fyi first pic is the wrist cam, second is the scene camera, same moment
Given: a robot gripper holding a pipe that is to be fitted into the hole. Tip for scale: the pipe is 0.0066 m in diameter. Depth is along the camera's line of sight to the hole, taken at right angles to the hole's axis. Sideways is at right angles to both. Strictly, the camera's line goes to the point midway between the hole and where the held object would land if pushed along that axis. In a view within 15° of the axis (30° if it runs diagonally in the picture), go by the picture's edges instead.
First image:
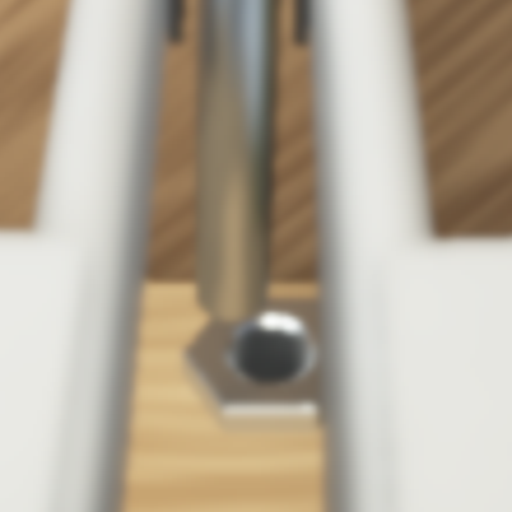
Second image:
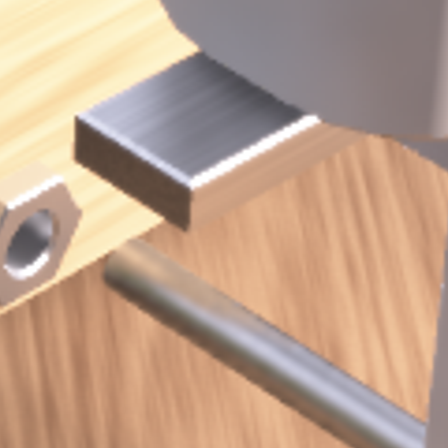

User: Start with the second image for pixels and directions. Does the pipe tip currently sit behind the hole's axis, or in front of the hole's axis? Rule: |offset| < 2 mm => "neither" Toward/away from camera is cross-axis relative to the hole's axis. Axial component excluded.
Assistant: neither
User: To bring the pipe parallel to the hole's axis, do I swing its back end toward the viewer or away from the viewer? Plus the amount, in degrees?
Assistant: 1 degree away
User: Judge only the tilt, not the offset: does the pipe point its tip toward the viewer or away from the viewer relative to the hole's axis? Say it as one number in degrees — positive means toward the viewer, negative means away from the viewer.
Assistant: -1
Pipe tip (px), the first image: [231, 293]
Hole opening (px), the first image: [270, 350]
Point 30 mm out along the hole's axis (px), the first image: [274, 131]
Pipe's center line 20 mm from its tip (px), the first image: [236, 141]
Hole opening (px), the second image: [32, 244]
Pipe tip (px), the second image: [124, 263]
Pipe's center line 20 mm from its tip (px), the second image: [254, 348]
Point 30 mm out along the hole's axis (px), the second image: [229, 371]
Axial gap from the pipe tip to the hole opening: 10.6 mm
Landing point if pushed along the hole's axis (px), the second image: [56, 220]
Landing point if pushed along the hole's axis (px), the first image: [231, 362]
